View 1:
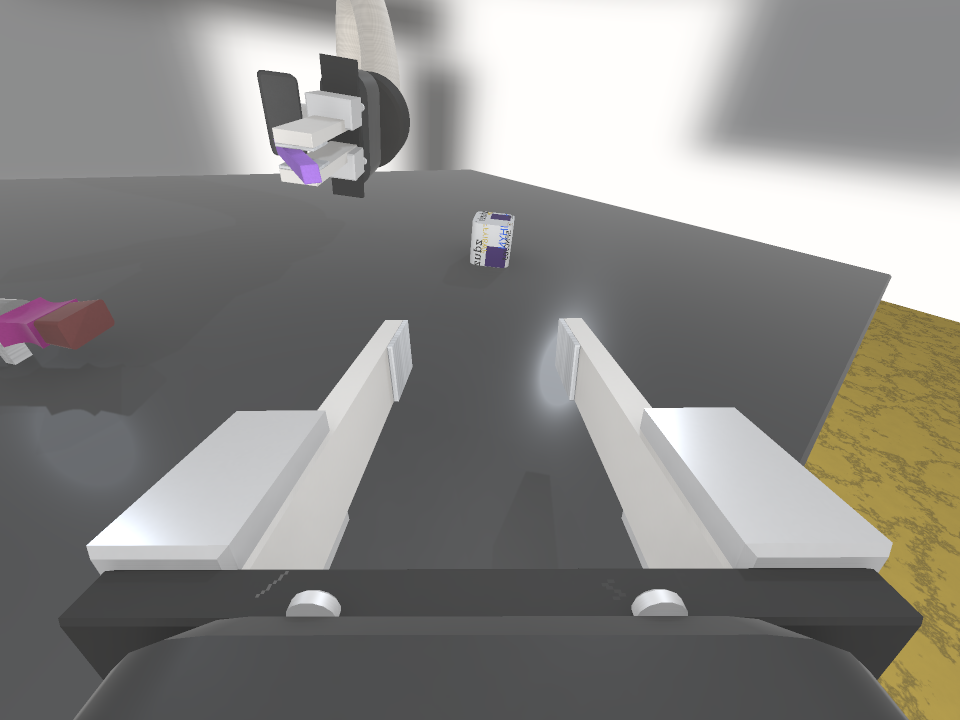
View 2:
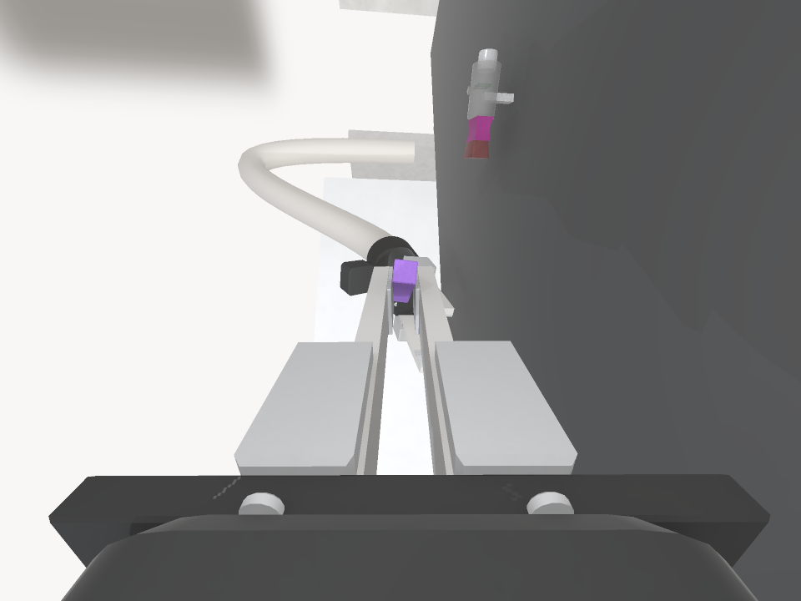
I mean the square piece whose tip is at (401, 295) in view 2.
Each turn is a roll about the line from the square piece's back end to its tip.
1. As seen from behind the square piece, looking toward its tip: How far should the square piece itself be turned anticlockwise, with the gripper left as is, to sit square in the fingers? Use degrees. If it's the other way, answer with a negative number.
7
